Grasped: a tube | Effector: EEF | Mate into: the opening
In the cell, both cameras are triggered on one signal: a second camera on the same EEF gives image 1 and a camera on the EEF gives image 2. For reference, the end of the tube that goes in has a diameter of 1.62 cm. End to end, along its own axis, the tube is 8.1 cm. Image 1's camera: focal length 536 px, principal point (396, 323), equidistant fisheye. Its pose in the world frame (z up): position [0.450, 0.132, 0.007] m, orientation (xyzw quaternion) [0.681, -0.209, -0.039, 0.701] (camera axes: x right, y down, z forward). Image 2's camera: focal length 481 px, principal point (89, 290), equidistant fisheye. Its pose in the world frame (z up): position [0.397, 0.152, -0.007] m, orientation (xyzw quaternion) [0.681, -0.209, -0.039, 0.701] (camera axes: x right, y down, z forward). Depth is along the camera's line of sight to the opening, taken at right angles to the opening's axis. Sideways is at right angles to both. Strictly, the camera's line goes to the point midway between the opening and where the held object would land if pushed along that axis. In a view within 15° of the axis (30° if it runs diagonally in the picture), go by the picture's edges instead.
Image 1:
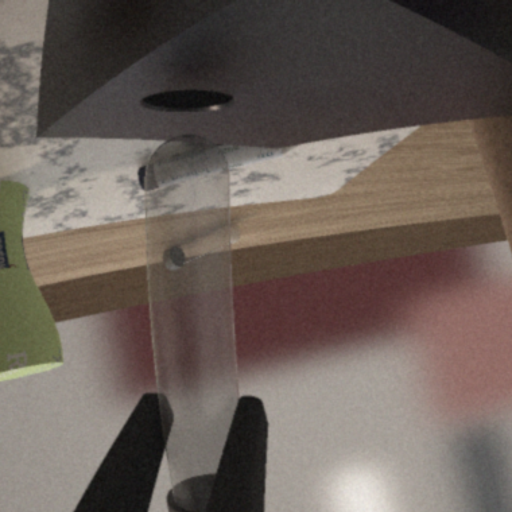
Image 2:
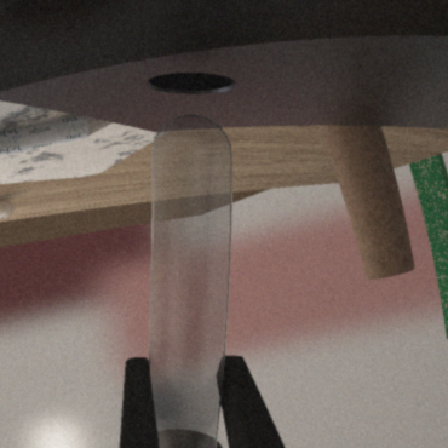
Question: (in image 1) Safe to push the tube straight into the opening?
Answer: Yes. It's lined up and straight, so push it straight in.
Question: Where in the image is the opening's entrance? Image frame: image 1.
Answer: (187, 101)
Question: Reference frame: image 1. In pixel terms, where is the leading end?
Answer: (187, 135)
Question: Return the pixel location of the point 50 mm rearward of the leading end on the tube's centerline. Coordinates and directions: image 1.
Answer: (198, 395)
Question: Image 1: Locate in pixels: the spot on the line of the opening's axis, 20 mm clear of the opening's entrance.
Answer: (186, 206)
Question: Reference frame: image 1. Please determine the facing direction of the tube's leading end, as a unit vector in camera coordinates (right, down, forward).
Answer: [0.00, -0.98, -0.18]
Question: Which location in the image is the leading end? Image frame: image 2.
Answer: (191, 115)
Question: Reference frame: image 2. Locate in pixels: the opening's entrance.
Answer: (191, 84)
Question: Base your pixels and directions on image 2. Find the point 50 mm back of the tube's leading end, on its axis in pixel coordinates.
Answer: (186, 358)
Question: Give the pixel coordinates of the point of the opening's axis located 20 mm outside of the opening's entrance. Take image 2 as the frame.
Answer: (192, 181)
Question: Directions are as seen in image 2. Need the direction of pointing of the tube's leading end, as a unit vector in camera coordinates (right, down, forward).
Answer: [0.00, -0.98, -0.18]
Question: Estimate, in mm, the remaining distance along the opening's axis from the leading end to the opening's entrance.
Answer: 6.6 mm
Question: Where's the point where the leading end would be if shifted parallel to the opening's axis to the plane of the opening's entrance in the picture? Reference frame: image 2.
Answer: (191, 84)
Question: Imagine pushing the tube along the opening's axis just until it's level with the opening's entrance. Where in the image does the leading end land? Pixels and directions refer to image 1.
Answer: (188, 102)
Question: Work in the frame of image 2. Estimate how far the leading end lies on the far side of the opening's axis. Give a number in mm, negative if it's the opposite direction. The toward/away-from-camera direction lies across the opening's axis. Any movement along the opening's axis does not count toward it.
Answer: 0.2
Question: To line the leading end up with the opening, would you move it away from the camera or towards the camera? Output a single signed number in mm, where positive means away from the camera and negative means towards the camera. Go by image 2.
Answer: -0.2
